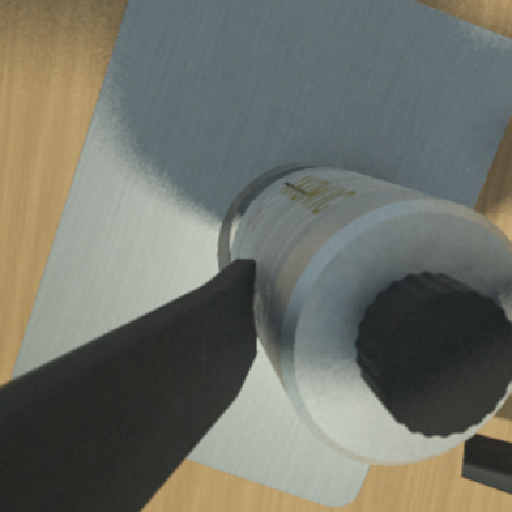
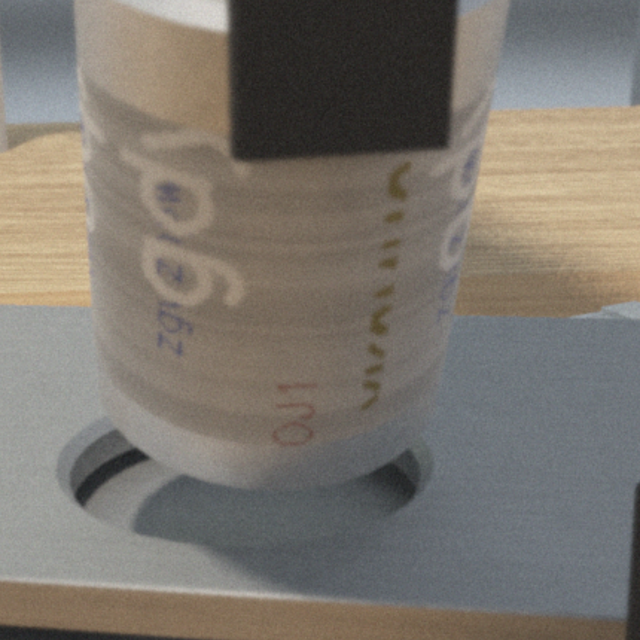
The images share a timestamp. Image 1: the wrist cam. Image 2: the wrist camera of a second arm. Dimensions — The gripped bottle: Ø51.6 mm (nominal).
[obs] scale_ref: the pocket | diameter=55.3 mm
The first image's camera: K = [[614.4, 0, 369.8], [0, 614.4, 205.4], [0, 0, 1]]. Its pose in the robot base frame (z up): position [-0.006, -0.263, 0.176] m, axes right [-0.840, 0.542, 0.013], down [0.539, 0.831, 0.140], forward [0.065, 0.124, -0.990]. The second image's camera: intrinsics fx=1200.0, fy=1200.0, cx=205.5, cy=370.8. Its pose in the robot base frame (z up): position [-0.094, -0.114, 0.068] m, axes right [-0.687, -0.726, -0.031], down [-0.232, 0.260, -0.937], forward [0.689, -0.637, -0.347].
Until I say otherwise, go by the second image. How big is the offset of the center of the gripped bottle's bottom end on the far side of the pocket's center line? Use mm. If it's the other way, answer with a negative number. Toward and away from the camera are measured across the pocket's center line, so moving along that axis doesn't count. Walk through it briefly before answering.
The second image: leading end at (266,379), pocket at (243,455)
The first image: leading end at (320,256), pocket at (313,255)
Let g be the gap along the axis, d the offset away from the second image's camera, and s the offset to the right in the second image
s ≈ 3.7 mm
In the second image it looks 11.6 mm out along the axis: 0.91 g + 0.41 d = 11.6
In the first image it looks 2.1 mm across the axis (right is positive): -0.99 d - 0.13 s = 2.1
Solving: g = 13.9 mm, d = -2.6 mm
Answer: -2.6
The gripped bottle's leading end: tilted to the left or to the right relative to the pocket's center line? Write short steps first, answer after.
Leading end at (266,379)
30 mm back along its center line: (276,210)
If it were straight, that would be at (263,183)
The difference has a component of 11.5 px to the right
At about 7.16 px/mm, that's 11.5 / 7.16 = 1.6 mm
Its back end leans asin(1.6 / 30) = 3° that way, so its leading end points to the left
Answer: Left
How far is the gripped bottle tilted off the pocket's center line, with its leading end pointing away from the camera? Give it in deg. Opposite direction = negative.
19
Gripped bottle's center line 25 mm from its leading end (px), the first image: (348,278)
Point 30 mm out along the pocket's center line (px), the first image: (304,281)
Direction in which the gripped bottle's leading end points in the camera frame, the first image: [-0.34, -0.15, 0.93]
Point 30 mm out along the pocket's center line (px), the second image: (239,272)
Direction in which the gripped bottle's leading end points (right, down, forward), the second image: [-0.01, 0.77, 0.64]
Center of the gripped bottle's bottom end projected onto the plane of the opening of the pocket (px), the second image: (267,462)
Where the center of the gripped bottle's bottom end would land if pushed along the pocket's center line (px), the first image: (323,246)
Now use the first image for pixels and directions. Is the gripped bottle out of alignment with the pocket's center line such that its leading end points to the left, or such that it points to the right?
Left
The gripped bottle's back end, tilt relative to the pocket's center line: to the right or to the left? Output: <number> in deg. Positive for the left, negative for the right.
-19
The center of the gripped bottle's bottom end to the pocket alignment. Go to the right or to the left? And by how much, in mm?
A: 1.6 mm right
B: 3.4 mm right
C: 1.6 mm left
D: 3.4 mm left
D
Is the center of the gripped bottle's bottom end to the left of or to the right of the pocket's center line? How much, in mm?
3.4 mm right
